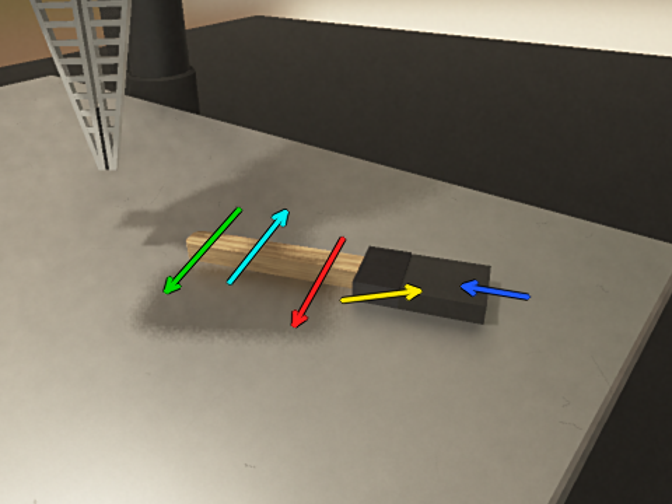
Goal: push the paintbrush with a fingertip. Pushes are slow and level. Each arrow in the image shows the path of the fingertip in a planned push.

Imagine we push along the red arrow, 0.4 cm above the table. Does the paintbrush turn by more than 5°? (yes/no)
yes

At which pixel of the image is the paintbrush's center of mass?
(353, 271)

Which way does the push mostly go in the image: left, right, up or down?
down

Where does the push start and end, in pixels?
From (342, 239) to (294, 324)
